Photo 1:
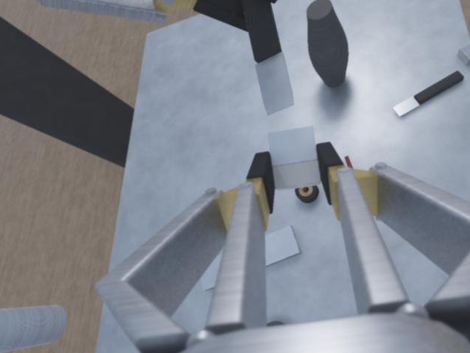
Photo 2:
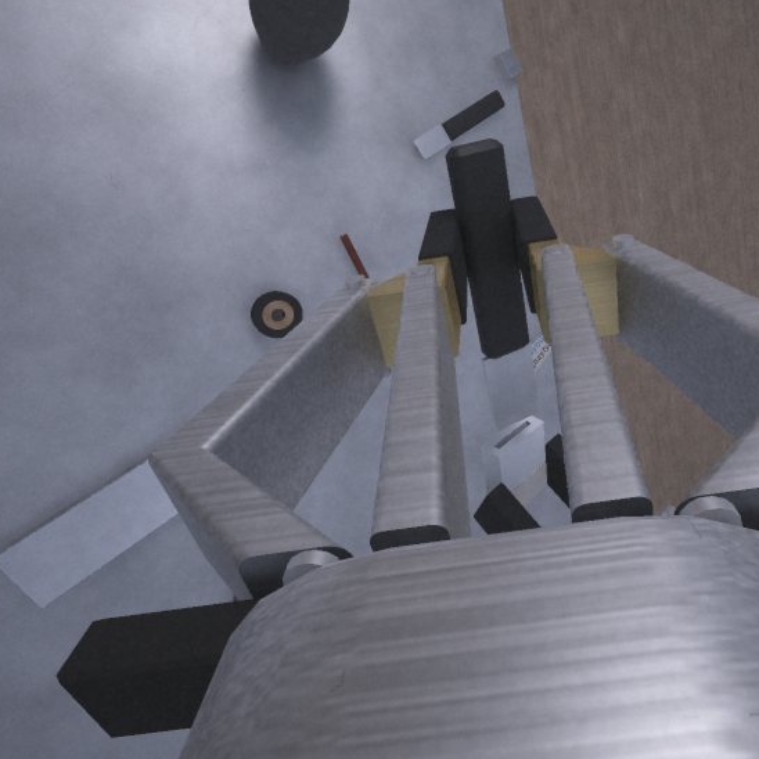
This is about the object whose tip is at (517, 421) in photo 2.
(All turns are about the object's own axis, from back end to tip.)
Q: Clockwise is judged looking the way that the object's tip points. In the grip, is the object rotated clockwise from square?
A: no
